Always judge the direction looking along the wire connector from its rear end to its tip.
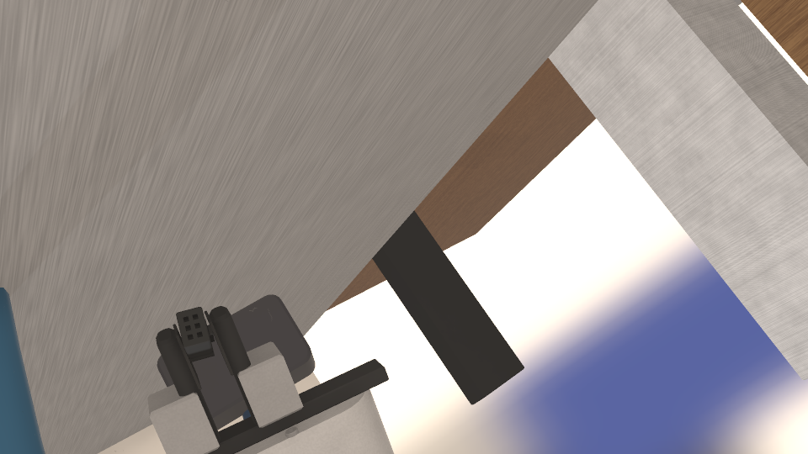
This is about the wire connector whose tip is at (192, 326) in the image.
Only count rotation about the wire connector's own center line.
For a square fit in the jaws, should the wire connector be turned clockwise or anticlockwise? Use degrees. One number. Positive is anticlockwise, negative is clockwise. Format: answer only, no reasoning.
-8
